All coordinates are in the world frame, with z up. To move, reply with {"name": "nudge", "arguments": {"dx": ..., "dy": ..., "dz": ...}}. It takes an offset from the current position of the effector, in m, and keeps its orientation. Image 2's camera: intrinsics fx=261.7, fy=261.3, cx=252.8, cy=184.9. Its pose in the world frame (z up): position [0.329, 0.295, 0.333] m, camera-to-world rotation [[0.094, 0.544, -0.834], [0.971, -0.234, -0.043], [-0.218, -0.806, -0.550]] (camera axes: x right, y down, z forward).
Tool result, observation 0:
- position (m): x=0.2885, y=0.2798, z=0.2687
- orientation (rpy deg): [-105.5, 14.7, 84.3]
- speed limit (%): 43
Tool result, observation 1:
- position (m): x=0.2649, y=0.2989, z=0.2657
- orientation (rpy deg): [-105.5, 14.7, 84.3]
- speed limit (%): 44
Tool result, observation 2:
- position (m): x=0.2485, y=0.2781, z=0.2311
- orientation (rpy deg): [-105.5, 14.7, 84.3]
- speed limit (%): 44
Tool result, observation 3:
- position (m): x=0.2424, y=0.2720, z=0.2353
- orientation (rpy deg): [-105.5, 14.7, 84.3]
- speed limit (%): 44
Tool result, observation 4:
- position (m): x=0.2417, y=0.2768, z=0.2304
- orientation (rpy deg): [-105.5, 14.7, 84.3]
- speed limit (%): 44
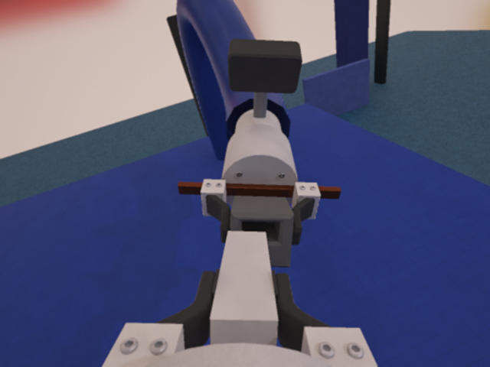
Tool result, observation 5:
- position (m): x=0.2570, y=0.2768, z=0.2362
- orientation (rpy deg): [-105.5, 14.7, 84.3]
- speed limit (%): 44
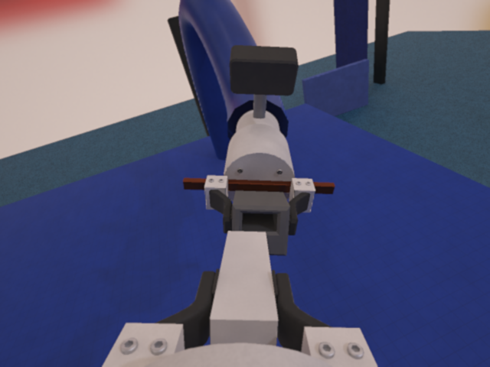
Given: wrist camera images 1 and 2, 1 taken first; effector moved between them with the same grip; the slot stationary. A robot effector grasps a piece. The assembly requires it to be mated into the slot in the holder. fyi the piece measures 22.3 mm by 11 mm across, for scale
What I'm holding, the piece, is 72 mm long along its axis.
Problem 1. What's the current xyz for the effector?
x=0.2570, y=0.2768, z=0.2362
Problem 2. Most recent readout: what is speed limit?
44%
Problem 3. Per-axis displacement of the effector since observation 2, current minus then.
x=0.0085, y=-0.0013, z=0.0051
